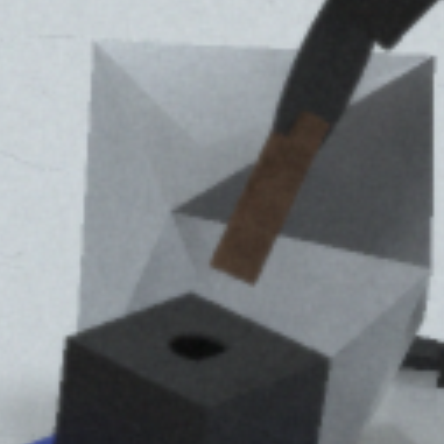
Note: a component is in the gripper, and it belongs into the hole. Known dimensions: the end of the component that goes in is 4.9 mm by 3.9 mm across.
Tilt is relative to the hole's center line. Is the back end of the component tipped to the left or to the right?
right
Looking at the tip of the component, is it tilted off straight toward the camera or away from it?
Toward
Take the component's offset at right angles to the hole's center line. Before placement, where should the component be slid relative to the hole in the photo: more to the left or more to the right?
It should be slid more to the left.
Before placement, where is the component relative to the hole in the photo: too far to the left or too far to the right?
It's too far to the right.
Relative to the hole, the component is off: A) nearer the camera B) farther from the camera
A
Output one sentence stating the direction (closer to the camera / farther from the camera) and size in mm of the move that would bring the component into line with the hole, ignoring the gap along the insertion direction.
Move it 4 mm farther from the camera.
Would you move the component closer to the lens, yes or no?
No
